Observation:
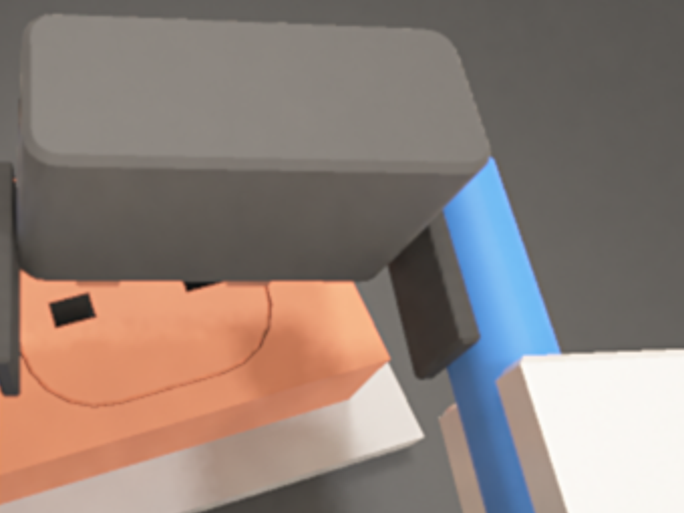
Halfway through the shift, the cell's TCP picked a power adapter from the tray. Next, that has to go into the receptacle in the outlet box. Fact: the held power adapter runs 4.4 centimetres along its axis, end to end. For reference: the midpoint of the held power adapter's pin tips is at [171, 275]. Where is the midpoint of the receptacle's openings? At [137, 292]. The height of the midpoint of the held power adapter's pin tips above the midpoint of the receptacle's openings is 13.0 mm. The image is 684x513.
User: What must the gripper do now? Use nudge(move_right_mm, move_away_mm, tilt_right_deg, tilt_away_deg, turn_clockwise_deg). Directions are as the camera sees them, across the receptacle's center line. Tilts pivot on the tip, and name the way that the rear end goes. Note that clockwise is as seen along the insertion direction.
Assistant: nudge(-4.6, 2.1, -6, -1, -14)
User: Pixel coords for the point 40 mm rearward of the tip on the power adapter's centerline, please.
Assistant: [246, 110]
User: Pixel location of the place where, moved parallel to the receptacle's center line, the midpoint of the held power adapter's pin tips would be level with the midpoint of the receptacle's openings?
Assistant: [163, 309]
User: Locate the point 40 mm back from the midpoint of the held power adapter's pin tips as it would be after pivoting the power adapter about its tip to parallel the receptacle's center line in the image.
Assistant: [205, 109]
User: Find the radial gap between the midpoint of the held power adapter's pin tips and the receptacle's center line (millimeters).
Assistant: 5 mm
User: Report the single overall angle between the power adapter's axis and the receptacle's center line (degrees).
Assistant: 6.0°
